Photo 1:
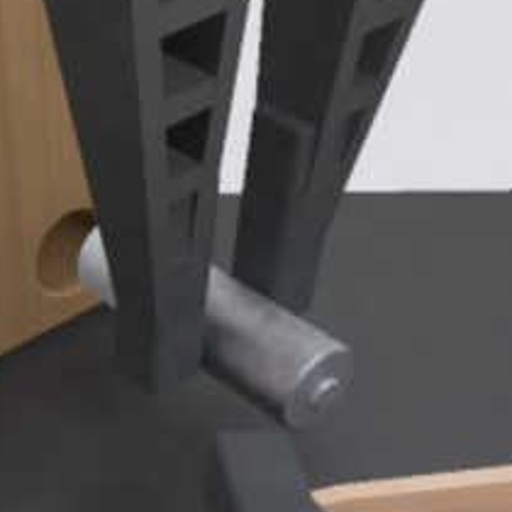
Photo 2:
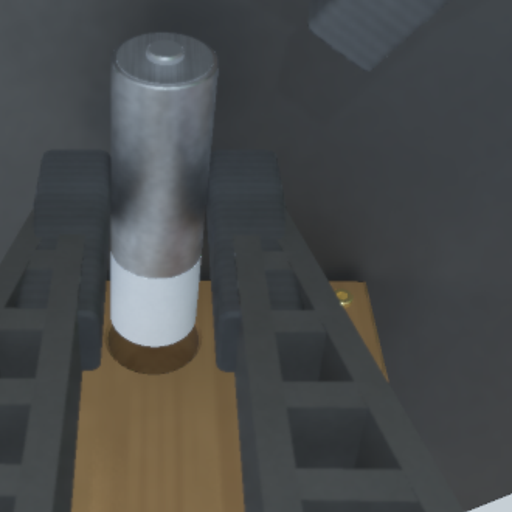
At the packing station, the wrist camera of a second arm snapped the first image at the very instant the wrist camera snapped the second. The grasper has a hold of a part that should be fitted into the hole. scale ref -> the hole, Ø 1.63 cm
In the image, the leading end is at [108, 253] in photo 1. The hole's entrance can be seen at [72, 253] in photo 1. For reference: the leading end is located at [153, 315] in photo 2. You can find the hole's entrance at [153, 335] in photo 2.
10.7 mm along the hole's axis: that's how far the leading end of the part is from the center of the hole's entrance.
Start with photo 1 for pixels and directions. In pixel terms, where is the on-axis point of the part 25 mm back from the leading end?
[204, 315]

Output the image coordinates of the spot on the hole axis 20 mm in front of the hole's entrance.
[143, 297]

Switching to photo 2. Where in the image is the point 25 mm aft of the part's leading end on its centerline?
[158, 201]

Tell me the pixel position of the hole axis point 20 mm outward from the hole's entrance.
[153, 256]

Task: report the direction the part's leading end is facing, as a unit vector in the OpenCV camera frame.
[-0.01, 0.75, 0.66]

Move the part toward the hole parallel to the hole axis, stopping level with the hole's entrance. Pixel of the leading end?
[153, 356]

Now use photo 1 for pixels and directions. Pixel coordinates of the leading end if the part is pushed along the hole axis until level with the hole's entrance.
[71, 231]

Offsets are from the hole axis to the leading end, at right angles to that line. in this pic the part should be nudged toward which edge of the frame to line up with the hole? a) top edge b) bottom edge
b

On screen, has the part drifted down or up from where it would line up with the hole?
Up

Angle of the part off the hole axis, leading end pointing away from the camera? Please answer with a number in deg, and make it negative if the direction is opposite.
1

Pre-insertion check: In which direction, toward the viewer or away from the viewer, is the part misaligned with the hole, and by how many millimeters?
Toward the viewer, 3.4 mm

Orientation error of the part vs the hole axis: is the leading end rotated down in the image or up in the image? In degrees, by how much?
2° up

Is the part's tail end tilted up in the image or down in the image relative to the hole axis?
Down
